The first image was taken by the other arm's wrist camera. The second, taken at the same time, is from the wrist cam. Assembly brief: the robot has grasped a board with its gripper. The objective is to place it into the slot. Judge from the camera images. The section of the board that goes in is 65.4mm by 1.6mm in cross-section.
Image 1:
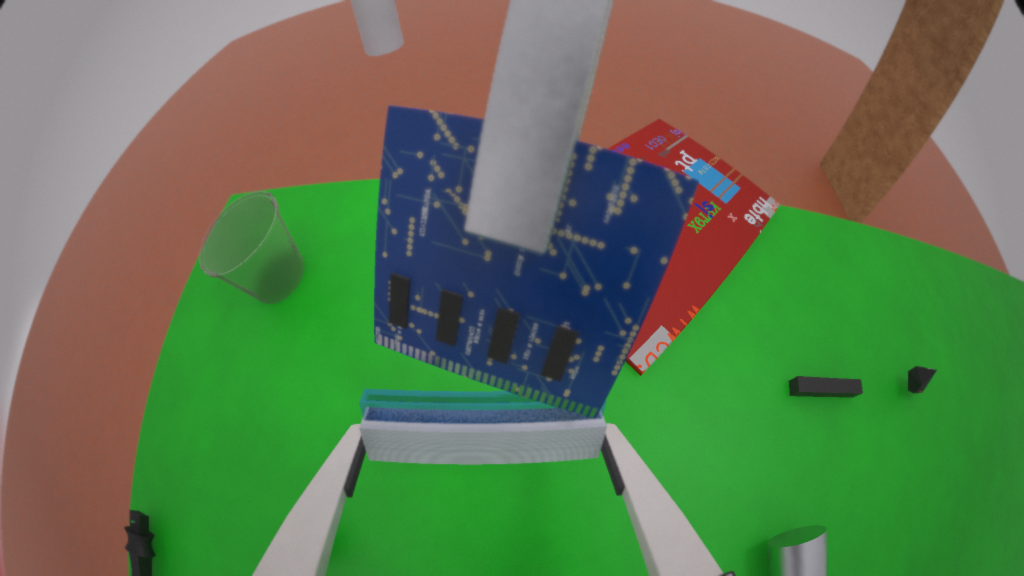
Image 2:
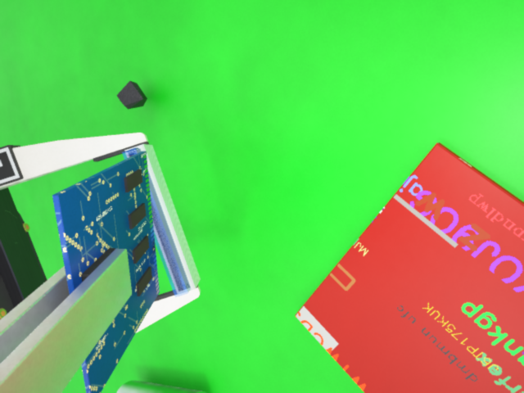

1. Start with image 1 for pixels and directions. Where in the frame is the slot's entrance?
(483,398)

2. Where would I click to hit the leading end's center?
(480,380)

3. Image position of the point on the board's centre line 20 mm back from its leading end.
(493,320)

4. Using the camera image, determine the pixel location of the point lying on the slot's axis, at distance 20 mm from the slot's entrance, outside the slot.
(482,337)

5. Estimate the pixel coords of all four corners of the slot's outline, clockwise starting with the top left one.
(369,392), (595,391), (598,397), (367,398)

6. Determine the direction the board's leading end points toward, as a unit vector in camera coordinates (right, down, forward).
[-0.20, 0.84, 0.50]

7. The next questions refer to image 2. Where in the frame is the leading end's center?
(151,225)

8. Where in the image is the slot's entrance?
(155,224)

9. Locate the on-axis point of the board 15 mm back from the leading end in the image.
(139,238)

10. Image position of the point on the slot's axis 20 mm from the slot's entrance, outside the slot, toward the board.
(142,233)

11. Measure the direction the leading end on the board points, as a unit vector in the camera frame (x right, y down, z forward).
[0.05, -0.29, 0.96]

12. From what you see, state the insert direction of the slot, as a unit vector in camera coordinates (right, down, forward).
[-0.01, -0.11, 0.99]

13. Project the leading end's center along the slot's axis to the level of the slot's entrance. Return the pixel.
(155,222)

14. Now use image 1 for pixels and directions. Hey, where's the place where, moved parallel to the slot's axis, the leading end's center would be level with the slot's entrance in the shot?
(480,398)

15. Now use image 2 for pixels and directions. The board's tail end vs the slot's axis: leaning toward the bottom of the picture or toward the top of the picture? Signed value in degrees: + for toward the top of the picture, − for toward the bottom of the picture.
-11

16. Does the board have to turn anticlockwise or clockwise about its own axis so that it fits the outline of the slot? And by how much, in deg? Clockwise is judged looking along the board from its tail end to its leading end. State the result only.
18° anticlockwise

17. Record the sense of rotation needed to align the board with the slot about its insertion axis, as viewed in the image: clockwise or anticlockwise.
anticlockwise

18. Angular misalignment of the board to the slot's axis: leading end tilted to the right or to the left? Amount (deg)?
3° right
